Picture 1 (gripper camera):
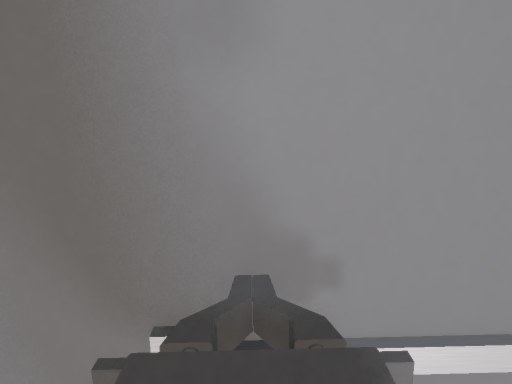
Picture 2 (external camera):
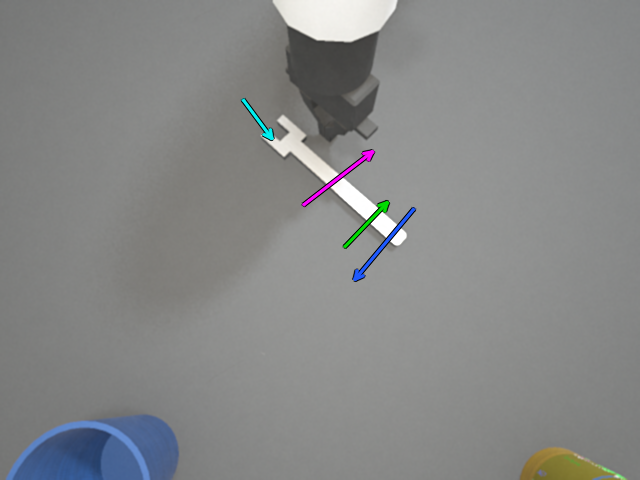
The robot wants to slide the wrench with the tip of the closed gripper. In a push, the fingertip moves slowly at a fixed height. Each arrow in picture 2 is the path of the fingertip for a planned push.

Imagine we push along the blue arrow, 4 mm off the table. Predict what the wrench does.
It slides, and turns clockwise by about 30° (seen from above).
